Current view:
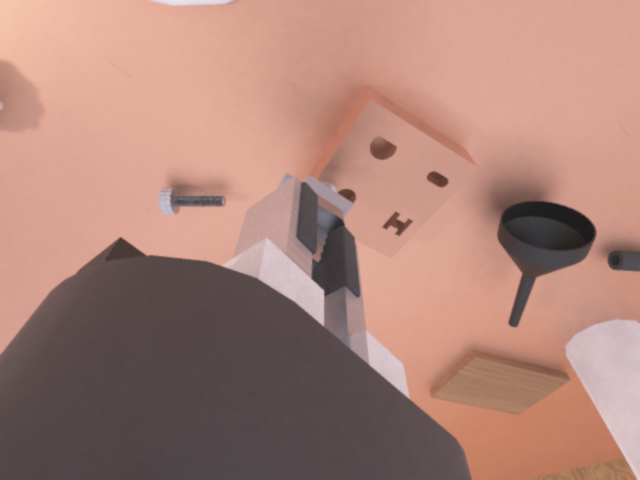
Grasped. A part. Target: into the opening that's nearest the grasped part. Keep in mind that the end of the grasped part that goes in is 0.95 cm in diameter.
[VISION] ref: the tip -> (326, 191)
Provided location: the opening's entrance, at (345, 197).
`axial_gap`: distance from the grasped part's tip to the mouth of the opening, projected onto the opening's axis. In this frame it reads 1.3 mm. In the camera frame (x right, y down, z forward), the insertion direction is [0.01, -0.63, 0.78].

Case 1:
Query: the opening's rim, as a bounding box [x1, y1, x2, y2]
[335, 188, 356, 206]
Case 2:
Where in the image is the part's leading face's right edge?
(335, 191)
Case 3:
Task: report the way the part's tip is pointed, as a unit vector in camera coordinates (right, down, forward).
[0.16, -0.46, 0.88]
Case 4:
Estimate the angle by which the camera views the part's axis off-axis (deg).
22
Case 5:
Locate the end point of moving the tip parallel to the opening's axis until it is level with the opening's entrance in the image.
(326, 190)
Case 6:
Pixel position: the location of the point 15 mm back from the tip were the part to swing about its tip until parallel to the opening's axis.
(326, 209)
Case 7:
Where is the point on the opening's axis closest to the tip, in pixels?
(346, 199)
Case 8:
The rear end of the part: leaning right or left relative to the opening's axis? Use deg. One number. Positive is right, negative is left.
-8
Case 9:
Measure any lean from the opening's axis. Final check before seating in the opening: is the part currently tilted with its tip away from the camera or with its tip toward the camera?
It is tilted with its tip 12° away from the camera.
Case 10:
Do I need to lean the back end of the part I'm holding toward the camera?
No.
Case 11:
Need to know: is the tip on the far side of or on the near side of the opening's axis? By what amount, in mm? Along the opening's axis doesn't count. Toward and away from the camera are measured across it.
4.8 mm to the near side
